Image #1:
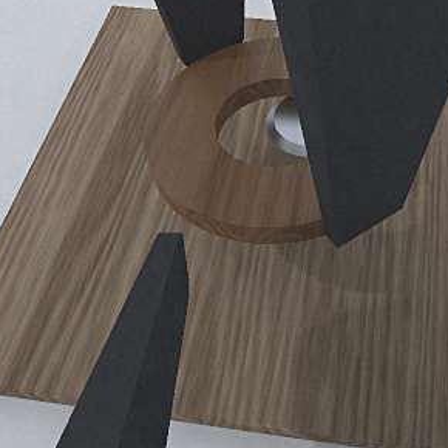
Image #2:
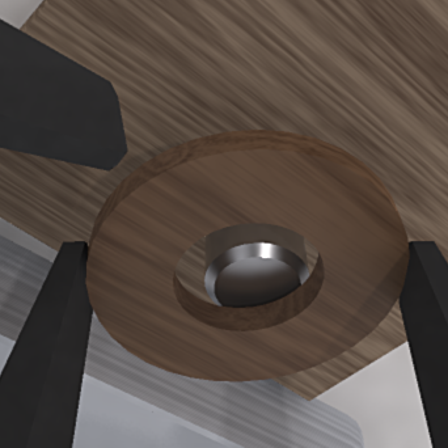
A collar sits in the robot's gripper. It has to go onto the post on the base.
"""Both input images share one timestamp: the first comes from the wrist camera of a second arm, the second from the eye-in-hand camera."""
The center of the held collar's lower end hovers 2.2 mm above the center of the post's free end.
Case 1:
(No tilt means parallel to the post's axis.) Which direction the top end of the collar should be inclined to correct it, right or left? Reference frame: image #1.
It should be inclined to the right.
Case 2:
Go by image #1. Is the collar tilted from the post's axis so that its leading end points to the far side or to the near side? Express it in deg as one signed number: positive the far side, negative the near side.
-3
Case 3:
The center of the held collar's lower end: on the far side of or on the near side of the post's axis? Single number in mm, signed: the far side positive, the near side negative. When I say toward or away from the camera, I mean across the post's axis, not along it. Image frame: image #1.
-8.5
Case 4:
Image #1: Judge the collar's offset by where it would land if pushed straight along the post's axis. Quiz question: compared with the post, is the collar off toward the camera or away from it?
Toward it
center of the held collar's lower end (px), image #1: (278, 138)
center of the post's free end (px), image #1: (310, 117)
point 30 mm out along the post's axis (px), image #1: (310, 27)
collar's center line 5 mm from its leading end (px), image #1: (277, 123)
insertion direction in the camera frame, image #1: [0.00, 0.67, 0.75]
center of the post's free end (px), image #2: (257, 288)
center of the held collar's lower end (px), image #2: (245, 257)
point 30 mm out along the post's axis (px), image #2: (265, 414)
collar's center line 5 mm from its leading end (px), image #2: (248, 275)
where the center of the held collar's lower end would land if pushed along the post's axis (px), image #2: (245, 249)
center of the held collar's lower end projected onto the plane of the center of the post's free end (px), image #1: (278, 143)
